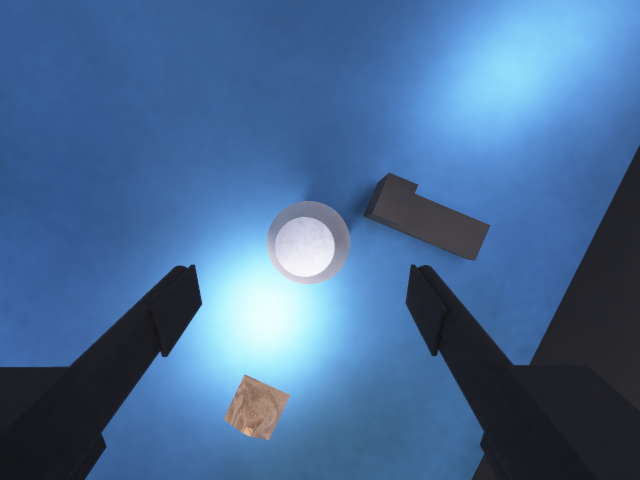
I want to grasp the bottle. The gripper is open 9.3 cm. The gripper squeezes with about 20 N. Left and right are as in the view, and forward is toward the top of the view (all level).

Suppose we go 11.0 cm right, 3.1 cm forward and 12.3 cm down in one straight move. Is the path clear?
No
